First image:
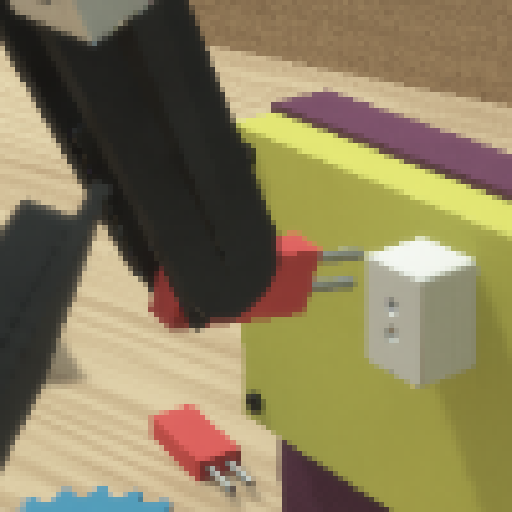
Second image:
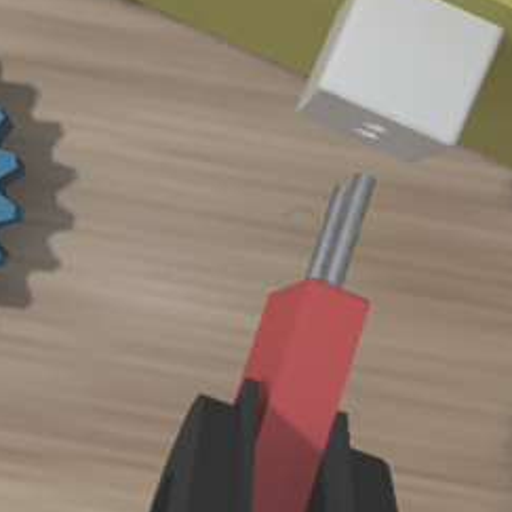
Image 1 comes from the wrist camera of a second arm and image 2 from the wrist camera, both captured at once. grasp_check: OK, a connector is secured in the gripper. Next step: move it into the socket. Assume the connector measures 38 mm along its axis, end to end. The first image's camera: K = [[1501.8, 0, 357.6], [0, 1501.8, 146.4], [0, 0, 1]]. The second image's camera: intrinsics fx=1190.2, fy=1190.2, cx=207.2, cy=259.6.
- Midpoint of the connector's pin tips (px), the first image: (355, 268)
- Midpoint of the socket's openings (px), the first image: (391, 321)
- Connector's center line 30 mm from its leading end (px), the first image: (209, 283)
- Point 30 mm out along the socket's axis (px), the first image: (243, 373)
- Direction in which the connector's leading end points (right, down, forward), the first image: [0.72, -0.02, 0.70]
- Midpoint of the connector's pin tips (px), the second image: (354, 183)
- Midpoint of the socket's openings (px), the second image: (368, 129)
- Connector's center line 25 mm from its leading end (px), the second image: (273, 434)
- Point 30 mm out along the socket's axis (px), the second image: (254, 393)
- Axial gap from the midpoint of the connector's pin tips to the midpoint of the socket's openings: 7.3 mm
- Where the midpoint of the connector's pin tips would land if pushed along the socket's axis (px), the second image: (385, 112)
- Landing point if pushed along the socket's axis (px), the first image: (389, 257)
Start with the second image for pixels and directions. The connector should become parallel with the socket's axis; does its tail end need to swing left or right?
Left
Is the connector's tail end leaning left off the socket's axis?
No
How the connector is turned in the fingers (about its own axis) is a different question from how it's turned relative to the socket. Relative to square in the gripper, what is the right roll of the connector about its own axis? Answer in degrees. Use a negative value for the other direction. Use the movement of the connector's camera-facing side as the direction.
7.1
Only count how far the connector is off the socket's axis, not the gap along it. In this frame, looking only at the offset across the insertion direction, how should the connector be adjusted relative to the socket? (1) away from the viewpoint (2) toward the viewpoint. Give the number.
1
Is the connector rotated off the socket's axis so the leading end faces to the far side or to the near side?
Far side
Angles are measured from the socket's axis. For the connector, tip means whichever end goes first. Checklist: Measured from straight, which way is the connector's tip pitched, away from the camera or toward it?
The tip is pitched 11.5° away from the camera.
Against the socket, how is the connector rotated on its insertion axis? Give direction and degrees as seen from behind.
Clockwise 9.0°
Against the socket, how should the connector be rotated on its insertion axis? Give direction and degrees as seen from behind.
Anticlockwise 9.0°
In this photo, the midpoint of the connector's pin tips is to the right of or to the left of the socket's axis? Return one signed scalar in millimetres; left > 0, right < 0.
-0.9
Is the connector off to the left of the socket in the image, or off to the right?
It's off to the right.
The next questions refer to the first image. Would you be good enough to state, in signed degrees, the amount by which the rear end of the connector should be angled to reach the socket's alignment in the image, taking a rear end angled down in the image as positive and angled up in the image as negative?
+8.4°
